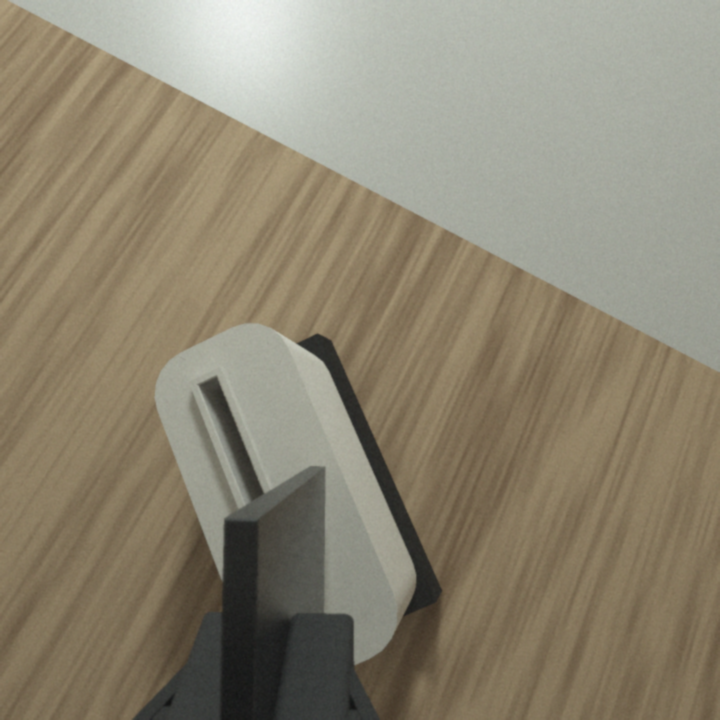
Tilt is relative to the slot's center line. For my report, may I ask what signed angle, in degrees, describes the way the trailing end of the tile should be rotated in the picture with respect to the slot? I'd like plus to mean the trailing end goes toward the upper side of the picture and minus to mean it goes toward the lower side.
+5°

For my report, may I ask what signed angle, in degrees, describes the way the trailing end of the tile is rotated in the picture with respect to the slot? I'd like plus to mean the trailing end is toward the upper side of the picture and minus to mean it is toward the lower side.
-5°

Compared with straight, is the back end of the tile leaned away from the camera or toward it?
Toward the camera

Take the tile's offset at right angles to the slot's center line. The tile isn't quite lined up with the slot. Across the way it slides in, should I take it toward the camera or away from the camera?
away

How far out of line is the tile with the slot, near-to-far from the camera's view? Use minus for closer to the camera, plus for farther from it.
-11.5 mm

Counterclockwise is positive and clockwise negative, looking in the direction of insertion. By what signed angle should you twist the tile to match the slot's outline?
+25°

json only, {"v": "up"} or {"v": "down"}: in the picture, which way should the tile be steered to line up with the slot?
{"v": "up"}
